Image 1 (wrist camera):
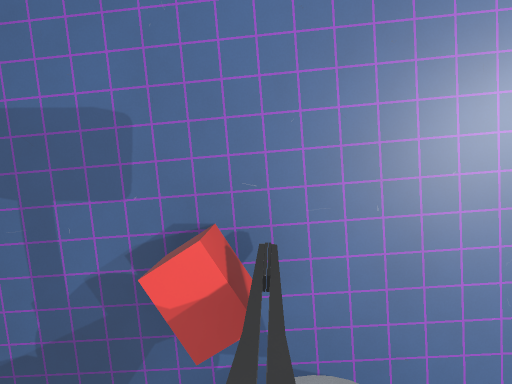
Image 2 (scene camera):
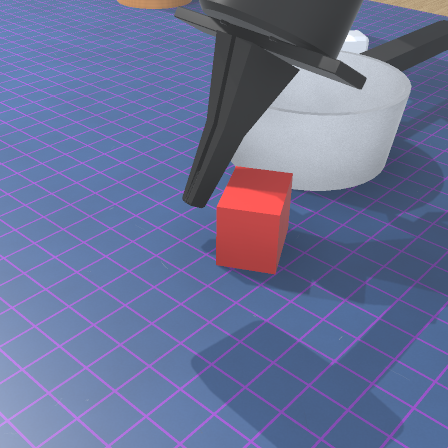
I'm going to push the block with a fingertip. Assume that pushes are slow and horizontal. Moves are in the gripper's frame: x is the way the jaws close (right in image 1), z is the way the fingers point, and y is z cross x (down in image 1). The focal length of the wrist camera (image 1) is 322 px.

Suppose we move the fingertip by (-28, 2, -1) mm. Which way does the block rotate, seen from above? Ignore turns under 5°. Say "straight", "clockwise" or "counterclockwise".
counterclockwise
